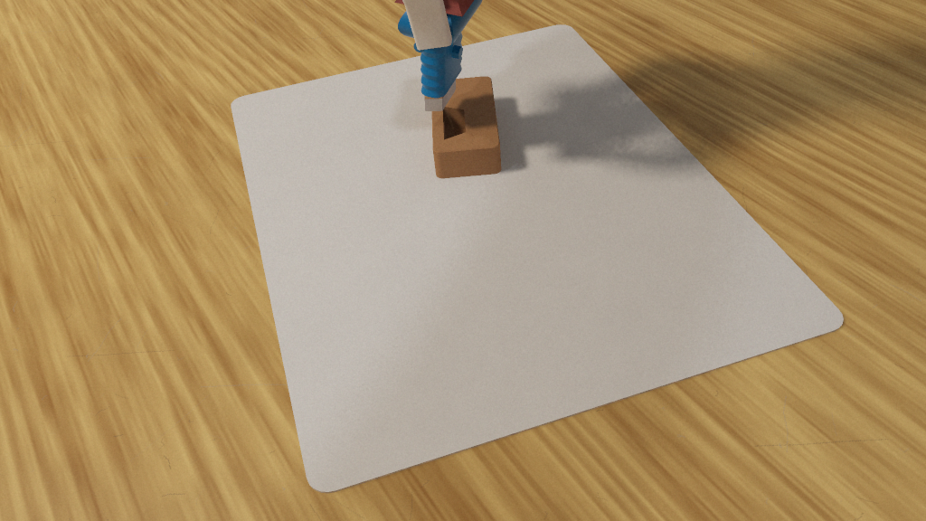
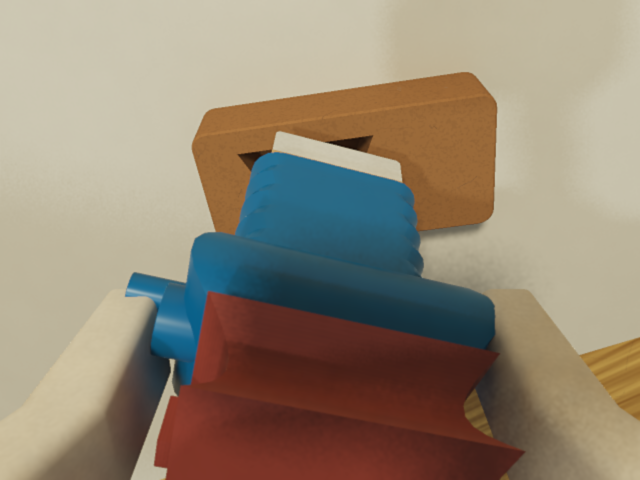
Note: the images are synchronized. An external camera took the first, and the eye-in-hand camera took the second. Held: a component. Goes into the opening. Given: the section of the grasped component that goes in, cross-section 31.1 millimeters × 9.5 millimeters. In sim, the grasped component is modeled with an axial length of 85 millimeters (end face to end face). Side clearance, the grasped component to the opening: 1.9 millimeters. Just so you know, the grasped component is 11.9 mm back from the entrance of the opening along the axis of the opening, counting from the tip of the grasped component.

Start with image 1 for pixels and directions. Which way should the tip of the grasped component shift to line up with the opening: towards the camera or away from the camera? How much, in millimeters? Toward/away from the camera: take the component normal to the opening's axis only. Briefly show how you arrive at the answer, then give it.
Image 1: tip at (441, 99), opening at (454, 121)
Image 2: tip at (334, 161), opening at (308, 166)
Let g be the gap along the axis, d the offset away from image 1's camera, and s the offset to the right in image 1
s ≈ -6.0 mm
In image 1 it looks 14.1 mm out along the axis: 0.84 g + 0.55 d = 14.1
In image 2 it looks 6.4 mm across the axis (right is positive): 0.98 d + 0.18 s = 6.4
Solving: g = 11.8 mm, d = 7.6 mm
Final answer: Towards, 7.6 mm

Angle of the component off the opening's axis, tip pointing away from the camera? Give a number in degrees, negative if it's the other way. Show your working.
If it were straight, the component would be seen about 59° from end-on
It's seen about 54° from end-on
Its back end leans 59 - 54 = 5° towards the camera, so its tip points away from the camera
Final answer: 5

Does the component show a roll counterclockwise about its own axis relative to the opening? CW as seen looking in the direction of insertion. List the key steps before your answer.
Across its tip, its midline runs from (434, 97) to (448, 101)
Matched to the opening, that would run from (434, 99) to (449, 99)
So it's rolled about 23° clockwise
Final answer: No

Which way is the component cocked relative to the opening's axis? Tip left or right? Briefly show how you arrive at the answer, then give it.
Tip at (441, 99)
30 mm back along its center line: (441, 56)
If it were straight, that would be at (437, 54)
The difference has a component of 4.6 px right
At about 1.72 px/mm, that's 4.6 / 1.72 = 2.7 mm
Its back end leans asin(2.7 / 30) = 5° that way, so its tip points left
Final answer: Left
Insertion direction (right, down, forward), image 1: [0.07, 0.74, 0.67]
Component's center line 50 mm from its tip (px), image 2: (326, 306)
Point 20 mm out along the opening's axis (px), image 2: (308, 202)
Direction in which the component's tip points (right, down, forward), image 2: [0.05, -0.63, 0.77]
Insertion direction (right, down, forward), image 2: [-0.02, -0.55, 0.83]
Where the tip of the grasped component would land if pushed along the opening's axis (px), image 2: (332, 142)
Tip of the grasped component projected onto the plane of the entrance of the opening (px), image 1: (443, 116)
